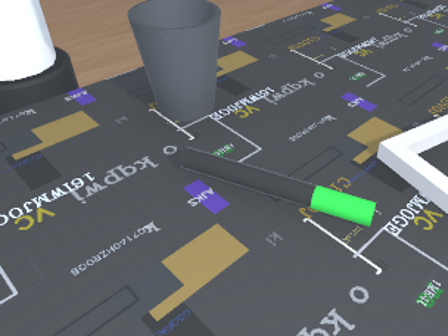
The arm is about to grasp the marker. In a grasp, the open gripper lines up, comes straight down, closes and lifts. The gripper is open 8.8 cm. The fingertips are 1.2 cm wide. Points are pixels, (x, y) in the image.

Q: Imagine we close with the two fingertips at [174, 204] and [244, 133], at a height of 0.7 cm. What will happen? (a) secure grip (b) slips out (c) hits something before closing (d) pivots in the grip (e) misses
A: a
